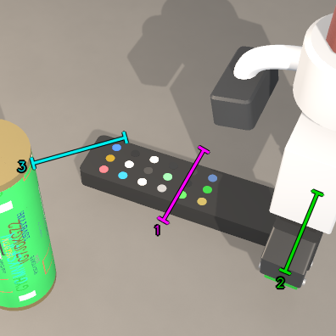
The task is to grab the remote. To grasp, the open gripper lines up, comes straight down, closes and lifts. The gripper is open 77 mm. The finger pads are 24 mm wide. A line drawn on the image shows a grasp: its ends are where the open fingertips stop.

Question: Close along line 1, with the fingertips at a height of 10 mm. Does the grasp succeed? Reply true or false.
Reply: true
